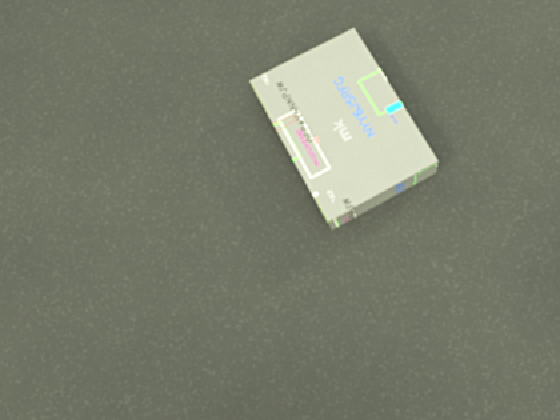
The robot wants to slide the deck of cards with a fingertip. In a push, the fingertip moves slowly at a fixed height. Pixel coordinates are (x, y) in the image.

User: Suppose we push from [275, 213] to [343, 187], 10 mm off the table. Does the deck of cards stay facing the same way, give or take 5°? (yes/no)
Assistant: no
